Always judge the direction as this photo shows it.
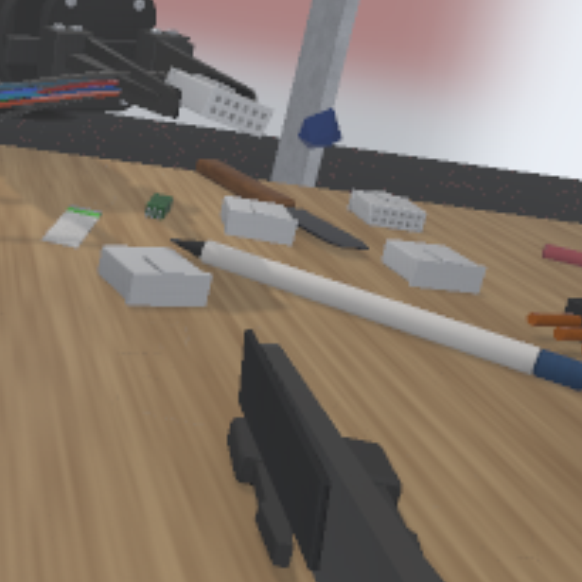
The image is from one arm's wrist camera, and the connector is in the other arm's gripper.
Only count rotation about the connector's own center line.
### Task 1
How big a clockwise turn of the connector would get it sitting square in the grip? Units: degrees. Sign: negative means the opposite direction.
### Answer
-17

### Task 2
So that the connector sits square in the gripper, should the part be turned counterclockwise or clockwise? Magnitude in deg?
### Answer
counterclockwise, 17 degrees
